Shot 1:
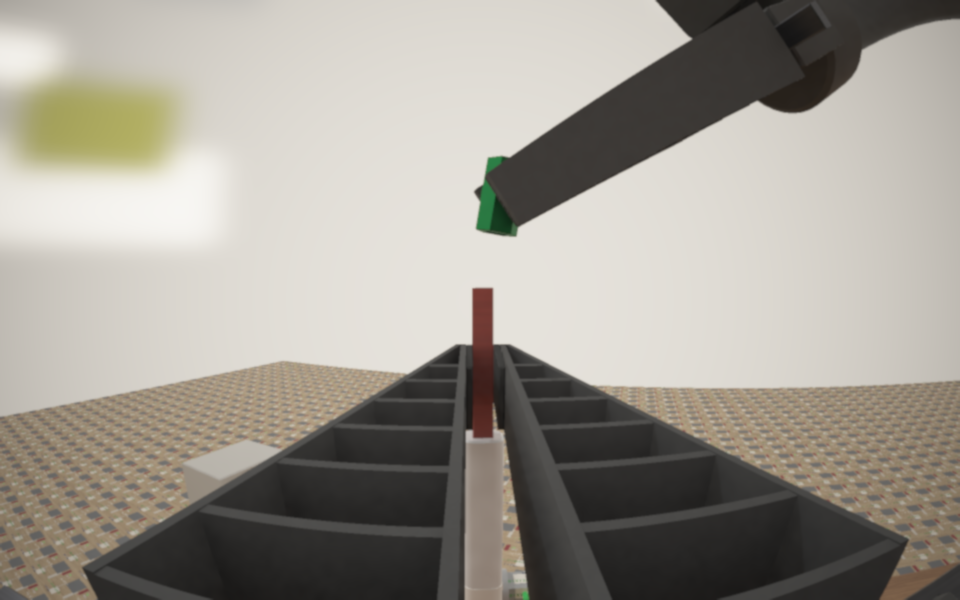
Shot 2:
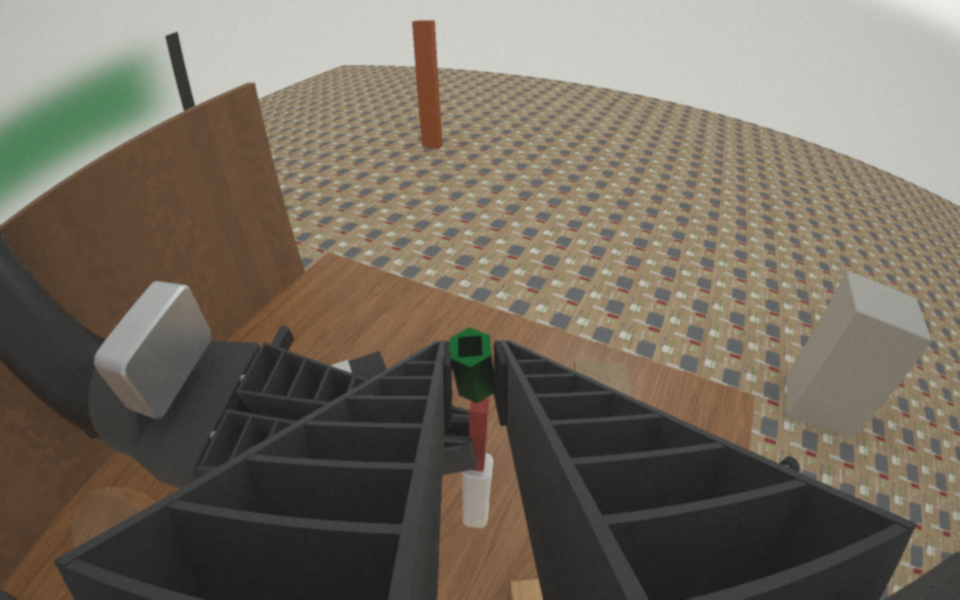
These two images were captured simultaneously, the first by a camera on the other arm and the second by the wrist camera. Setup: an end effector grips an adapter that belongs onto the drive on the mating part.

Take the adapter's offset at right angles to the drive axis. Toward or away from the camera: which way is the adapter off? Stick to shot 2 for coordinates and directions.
Toward the camera

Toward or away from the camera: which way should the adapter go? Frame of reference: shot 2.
Away from the camera

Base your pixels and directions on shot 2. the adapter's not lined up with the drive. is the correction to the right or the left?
to the right

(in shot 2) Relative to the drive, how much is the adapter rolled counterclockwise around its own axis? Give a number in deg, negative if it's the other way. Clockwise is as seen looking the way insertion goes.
9

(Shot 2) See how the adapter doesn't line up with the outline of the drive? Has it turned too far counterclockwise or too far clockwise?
counterclockwise

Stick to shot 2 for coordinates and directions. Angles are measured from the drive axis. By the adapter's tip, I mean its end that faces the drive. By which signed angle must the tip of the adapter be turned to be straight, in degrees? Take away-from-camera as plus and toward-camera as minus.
-9°

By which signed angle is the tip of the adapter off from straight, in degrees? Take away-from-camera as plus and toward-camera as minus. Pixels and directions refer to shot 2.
+9°
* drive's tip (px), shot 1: (482, 288)
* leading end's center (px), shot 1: (496, 233)
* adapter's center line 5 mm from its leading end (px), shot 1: (498, 217)
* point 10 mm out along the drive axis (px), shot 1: (482, 255)
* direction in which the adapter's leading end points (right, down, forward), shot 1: [-0.17, 0.98, 0.06]
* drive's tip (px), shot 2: (479, 405)
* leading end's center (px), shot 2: (476, 385)
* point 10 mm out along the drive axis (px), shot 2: (480, 388)
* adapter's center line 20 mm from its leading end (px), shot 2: (471, 351)
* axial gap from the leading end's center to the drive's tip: 16.6 mm
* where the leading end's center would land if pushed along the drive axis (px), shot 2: (475, 414)
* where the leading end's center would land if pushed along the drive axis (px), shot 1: (496, 288)

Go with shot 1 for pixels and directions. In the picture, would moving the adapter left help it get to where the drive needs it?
Yes

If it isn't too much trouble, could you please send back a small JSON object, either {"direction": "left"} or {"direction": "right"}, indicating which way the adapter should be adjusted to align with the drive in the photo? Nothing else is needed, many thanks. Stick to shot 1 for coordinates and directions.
{"direction": "left"}
